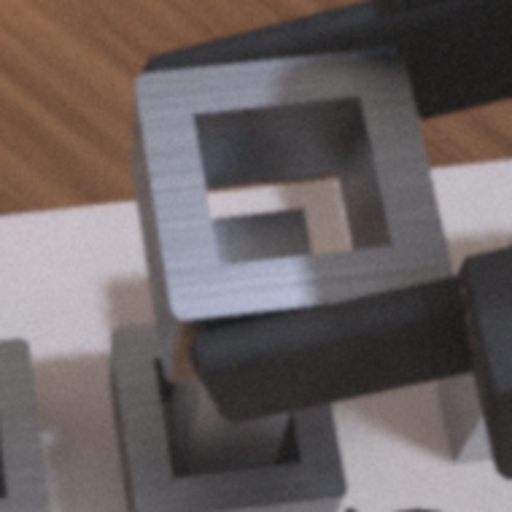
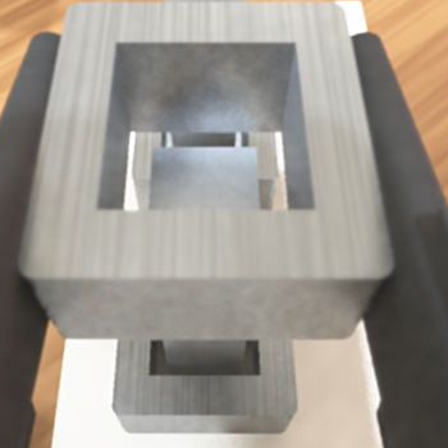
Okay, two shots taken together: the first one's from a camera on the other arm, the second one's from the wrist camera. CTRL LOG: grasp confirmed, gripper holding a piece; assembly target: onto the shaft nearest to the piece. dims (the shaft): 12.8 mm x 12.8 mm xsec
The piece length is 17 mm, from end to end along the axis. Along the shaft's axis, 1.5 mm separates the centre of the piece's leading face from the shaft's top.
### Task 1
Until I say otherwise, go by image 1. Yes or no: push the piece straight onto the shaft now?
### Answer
Yes. It's lined up and straight, so guide it straight on.
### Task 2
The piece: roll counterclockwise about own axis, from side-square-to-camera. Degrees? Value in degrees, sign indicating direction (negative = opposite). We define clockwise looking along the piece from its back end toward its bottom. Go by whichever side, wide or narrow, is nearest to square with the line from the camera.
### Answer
+21
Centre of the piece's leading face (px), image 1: (273,253)
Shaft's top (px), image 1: (259,262)
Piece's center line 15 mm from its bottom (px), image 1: (288,189)
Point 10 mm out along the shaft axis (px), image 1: (268,221)
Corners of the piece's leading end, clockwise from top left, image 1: (128,155), (375,128), (425,355), (165,385)
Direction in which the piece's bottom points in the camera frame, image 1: [-0.01, 0.37, 0.93]
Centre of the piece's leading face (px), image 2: (206,201)
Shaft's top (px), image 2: (204,194)
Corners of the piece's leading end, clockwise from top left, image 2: (90,94), (321,94), (356,340), (55,340)
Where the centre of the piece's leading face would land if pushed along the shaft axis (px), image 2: (206,207)
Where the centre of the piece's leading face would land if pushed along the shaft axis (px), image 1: (272,259)
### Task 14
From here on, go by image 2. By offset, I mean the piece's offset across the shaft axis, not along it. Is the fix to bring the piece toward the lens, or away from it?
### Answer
Away from the lens, 2 mm.
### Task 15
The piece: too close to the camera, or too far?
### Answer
Too close
